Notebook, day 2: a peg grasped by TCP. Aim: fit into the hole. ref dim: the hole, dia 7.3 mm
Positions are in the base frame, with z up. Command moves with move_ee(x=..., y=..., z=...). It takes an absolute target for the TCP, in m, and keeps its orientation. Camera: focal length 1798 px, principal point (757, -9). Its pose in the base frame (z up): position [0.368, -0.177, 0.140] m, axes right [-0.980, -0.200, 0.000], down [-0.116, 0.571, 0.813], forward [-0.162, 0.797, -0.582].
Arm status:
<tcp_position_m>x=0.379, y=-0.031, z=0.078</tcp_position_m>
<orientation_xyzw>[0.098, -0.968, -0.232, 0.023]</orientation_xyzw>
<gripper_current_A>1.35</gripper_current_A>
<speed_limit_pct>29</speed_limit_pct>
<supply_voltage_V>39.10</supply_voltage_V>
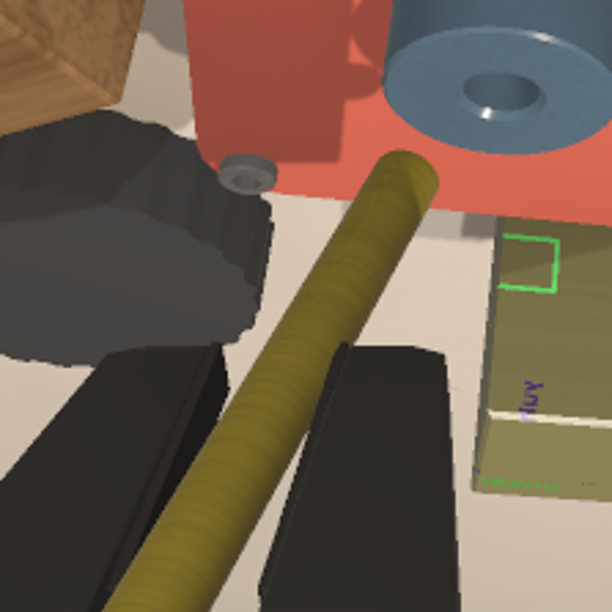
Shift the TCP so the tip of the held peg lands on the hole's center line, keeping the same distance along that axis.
move_ee(x=0.371, y=-0.039, z=0.078)
